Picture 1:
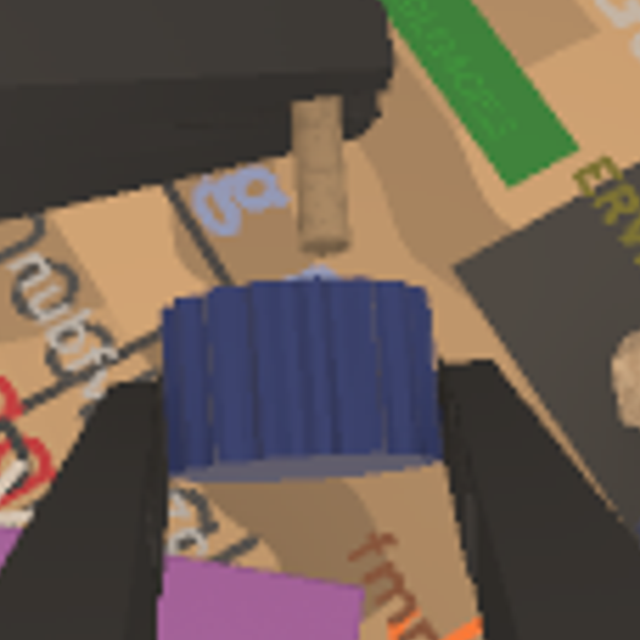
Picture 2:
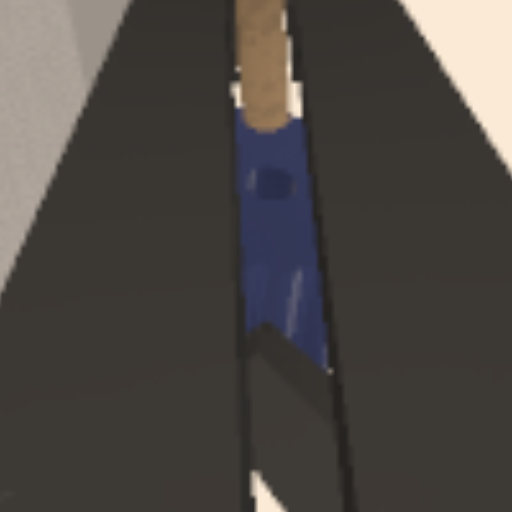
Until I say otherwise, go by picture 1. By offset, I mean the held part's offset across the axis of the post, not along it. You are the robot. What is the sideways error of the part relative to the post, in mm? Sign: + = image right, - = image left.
-4.2 mm
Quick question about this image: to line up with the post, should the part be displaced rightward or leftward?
It should be displaced rightward.
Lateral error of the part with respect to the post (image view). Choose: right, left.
Left
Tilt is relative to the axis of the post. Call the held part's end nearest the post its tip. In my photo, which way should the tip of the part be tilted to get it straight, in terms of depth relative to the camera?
Away from the camera
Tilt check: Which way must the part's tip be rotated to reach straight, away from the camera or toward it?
The tip must be rotated 9° away from the camera.
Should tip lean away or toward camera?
away
